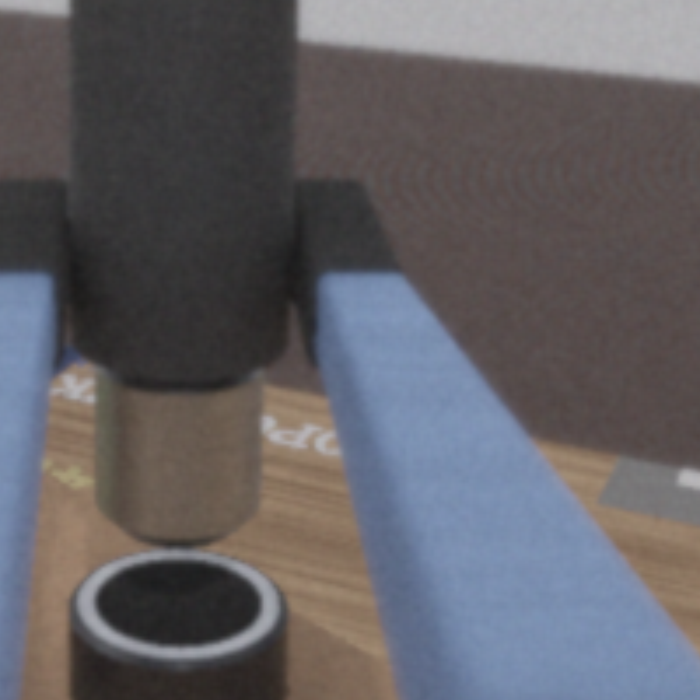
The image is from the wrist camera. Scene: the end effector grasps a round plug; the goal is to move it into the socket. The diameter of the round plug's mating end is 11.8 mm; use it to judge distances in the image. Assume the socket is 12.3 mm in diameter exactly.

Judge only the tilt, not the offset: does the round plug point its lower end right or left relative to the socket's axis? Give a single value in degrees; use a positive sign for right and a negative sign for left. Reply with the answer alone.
0
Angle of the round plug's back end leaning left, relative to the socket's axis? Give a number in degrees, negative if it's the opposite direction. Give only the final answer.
0
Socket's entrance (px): (178,601)
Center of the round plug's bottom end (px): (177,520)
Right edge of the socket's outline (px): (263,603)
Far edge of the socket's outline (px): (178,558)
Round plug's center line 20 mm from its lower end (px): (180,254)
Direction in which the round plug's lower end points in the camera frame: [0.00, 0.97, 0.24]
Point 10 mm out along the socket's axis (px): (179,474)
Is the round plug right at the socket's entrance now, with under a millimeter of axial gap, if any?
No
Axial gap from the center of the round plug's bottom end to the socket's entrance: 6 mm
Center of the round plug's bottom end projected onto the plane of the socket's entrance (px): (177,601)
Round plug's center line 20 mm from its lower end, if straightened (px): (180,254)
